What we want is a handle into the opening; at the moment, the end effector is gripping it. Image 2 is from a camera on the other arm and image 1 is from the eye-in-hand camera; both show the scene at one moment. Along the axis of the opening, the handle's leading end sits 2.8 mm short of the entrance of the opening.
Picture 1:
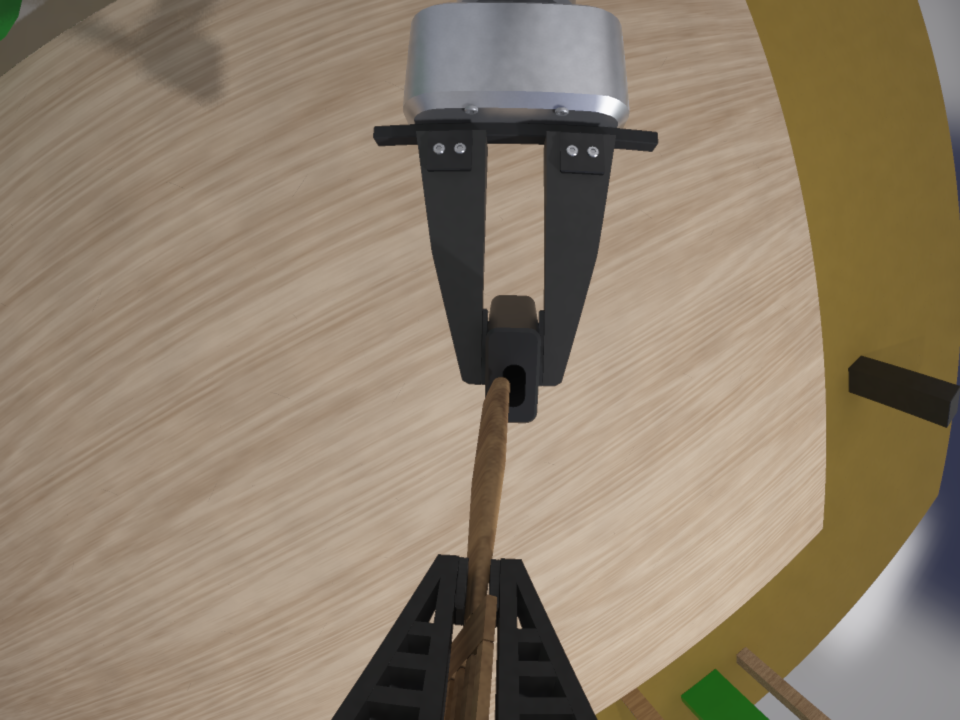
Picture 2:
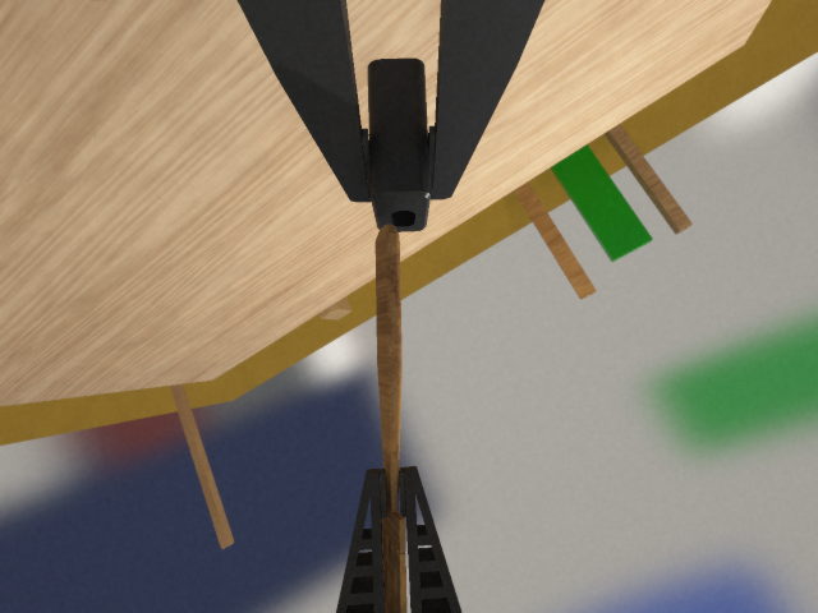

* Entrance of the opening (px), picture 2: (403, 219)
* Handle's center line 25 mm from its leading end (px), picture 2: (388, 296)
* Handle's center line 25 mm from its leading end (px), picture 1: (492, 427)
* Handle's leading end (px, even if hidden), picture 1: (496, 389)
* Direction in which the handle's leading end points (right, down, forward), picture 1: [0.06, -0.41, 0.91]
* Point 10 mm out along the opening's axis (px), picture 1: (513, 398)
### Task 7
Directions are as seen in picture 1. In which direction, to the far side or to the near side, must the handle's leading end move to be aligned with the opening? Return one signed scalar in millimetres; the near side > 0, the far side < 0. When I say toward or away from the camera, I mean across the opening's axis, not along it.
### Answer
0
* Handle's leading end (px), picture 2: (386, 227)
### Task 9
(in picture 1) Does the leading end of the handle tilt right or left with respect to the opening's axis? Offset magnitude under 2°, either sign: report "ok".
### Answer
ok
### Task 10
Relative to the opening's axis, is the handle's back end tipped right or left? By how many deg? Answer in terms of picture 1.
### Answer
0.8° left
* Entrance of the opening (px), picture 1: (513, 386)
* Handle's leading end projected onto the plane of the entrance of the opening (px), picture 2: (386, 220)
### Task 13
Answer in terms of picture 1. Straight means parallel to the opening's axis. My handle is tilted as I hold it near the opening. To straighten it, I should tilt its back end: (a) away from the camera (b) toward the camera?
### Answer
b
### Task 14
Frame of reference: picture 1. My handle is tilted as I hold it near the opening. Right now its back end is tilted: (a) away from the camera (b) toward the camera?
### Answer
a
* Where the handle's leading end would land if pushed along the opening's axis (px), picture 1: (496, 386)
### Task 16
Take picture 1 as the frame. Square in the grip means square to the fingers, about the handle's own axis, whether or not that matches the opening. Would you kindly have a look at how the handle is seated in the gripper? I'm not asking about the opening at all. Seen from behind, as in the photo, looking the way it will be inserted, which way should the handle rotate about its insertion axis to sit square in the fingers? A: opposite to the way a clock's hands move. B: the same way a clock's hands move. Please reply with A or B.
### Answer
A
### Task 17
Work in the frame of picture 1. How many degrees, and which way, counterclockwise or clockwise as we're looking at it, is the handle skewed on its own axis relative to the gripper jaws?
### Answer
19.8 degrees clockwise
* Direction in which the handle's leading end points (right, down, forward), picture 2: [-0.02, -1.00, 0.09]
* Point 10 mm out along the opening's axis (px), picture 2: (404, 246)
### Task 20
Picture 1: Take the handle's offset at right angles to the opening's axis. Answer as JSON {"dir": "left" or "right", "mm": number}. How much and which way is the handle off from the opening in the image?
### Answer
{"dir": "left", "mm": 6}
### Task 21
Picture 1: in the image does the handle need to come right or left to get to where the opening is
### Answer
right
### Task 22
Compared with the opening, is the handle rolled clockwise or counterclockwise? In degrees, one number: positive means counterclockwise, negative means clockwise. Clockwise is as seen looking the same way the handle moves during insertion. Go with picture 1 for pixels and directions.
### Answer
-22.5
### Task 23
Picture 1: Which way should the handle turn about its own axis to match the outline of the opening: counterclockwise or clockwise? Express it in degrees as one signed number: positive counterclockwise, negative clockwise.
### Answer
22.5
